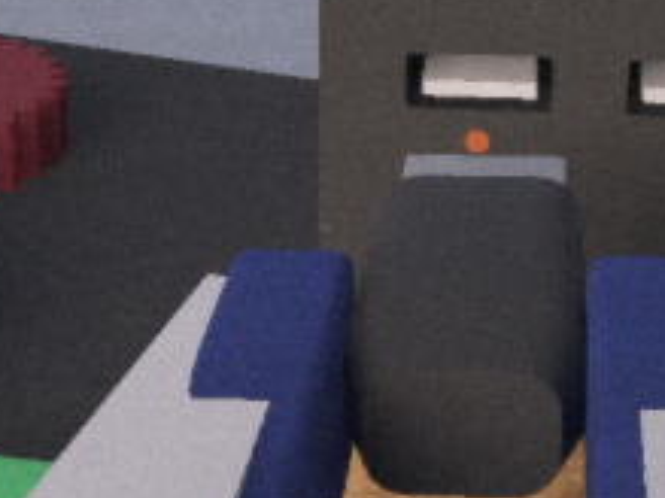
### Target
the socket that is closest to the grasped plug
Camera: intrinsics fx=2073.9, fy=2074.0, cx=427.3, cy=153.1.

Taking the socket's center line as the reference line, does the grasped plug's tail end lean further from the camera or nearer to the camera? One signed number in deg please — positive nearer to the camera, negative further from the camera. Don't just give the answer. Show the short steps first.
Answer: If it were straight, the grasped plug would be seen about 24° from end-on
It's seen about 20° from end-on
Its tail end leans 24 - 20 = 4° nearer to the camera, so its leading end points further from the camera
Answer: 4
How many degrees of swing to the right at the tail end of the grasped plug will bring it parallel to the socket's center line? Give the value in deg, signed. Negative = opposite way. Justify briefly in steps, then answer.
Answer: Leading end at [486, 183]
30 mm back along its center line: [469, 346]
If it were straight, that would be at [478, 381]
The difference has a component of 10.6 px to the left
At about 16.18 px/mm, that's 10.6 / 16.18 = 0.7 mm
Its tail end leans asin(0.7 / 30) = 1° that way, so its leading end points to the right
Answer: 1
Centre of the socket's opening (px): [479, 82]
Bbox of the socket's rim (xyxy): [405, 52, 554, 112]
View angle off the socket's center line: 21°
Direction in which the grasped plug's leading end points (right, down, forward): [0.06, -0.32, 0.94]
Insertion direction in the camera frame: [0.04, -0.40, 0.92]
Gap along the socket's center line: 21.5 mm
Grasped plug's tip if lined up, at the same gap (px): [474, 186]
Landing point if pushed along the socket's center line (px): [490, 79]
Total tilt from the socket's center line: 5°
